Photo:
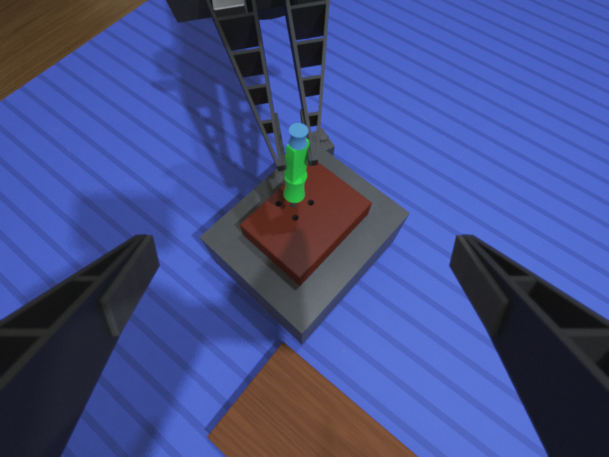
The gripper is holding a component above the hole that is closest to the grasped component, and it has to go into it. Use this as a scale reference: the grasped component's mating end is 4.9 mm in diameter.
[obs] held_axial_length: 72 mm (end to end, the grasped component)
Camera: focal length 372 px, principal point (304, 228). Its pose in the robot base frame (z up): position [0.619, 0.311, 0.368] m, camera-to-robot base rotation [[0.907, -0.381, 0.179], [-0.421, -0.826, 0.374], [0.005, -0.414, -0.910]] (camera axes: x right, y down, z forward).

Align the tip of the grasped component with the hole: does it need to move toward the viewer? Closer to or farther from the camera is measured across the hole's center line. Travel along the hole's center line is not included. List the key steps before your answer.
Lower end at (293, 205), hole at (295, 217)
Gap along the axis ≈ 24.0 mm
Pushed straight in, it lands at (294, 220)
Its miss has a component of 2.6 px toward the viewer
Scale that way ≈ 1.21 px/mm
Offset = 2.6 / 1.21 = 2.1 mm
Final answer: no
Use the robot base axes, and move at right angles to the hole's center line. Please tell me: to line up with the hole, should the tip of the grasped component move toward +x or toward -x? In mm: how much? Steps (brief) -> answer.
Move to the right ≈ 0.8 mm, along [0.93, -0.38, 0.00]
Move away from the viewer ≈ 2.2 mm, along [0.38, 0.93, 0.00]
x: 0.8 × 0.93 + 2.2 × 0.38 = 1.6 mm
Final answer: +x, 1.6 mm
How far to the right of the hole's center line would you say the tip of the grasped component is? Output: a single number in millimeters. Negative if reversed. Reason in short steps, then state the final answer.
Lower end at (293, 205), hole at (295, 217)
Gap along the axis ≈ 24.0 mm
Pushed straight in, it lands at (294, 220)
Its miss has a component of 1.1 px to the left
Scale that way ≈ 1.34 px/mm
Offset = 1.1 / 1.34 = 0.8 mm
Final answer: -0.8
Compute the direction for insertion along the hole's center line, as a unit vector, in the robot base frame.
[0.00, 0.00, -1.00]
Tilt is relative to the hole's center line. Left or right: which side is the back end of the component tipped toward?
Right
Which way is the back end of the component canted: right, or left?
It's canted right.
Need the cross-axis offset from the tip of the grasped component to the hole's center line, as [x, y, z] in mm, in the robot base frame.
[1.6, 1.7, 0.0]
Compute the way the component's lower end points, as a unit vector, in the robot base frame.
[-0.09, -0.05, -0.99]
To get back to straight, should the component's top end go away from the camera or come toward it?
Toward
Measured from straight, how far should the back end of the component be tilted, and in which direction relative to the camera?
5°, toward the camera
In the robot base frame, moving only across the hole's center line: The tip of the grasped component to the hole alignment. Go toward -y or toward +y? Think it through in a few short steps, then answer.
Move to the right ≈ 0.8 mm, along [0.93, -0.38, 0.00]
Move away from the viewer ≈ 2.2 mm, along [0.38, 0.93, 0.00]
y: 0.8 × -0.38 + 2.2 × 0.93 = 1.7 mm
Final answer: +y
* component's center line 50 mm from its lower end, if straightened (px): (291, 163)
